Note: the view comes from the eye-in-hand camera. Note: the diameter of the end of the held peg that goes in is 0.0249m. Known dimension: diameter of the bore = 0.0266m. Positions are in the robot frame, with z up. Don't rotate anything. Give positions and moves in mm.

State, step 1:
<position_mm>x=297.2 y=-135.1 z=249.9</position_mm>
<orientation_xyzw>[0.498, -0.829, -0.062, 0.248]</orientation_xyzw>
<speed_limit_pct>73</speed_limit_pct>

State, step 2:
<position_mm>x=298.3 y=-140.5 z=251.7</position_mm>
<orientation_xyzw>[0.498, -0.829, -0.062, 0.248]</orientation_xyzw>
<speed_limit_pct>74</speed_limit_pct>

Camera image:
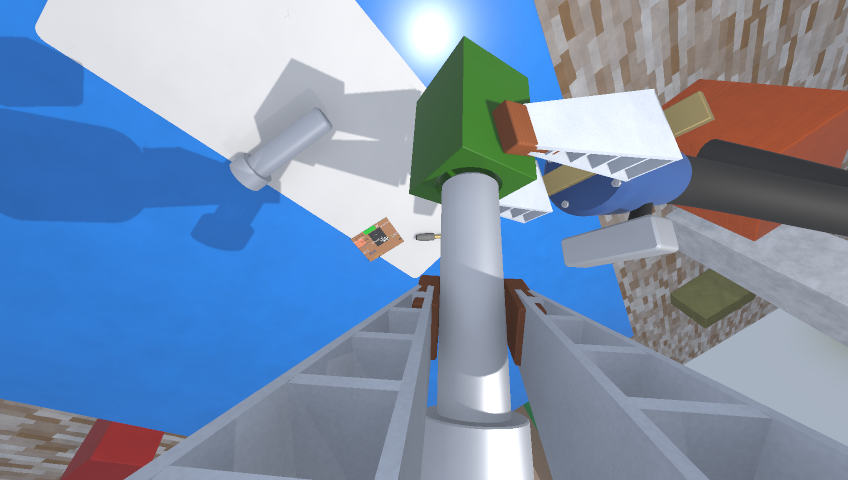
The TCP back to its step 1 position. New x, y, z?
x=297.2 y=-135.1 z=249.9
